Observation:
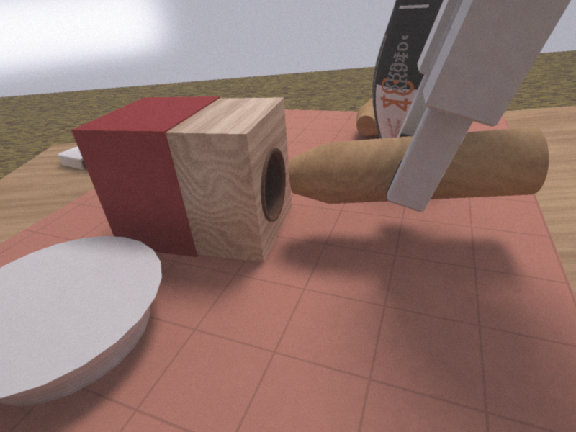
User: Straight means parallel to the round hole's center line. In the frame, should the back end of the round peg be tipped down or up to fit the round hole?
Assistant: down

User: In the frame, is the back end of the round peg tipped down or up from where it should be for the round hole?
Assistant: up

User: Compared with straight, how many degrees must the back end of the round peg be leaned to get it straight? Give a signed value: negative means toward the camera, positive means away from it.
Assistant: -5.7°

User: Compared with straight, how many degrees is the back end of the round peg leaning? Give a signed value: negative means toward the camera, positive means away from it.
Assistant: +5.7°

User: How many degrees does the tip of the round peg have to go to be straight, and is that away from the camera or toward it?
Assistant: 5.7°, away from the camera

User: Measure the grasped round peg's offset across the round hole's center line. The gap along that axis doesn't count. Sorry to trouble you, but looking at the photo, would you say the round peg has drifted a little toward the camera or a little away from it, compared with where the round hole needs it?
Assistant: toward

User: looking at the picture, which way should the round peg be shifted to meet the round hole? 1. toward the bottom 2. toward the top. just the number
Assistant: 1

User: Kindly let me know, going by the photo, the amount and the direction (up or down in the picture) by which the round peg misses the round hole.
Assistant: Up, 5.2 mm

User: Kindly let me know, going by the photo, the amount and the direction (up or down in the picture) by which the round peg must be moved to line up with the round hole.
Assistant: Down, 5.2 mm
